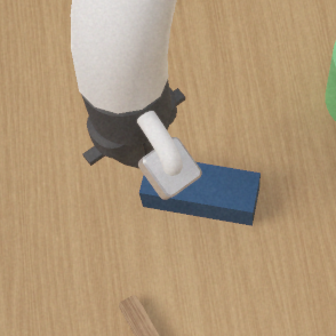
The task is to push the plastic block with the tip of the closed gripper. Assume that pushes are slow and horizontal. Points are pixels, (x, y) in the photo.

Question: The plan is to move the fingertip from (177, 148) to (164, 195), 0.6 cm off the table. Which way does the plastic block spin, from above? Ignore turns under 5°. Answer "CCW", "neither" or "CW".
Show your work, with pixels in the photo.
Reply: In the photo, it goes mostly down.
The center of mass is at (200, 190). Projected to the push's height, it's at (201, 194).
The push's line passes left of the center of mass.
Pushing down, left of the center of mass, turns it counterclockwise.
Answer: CCW
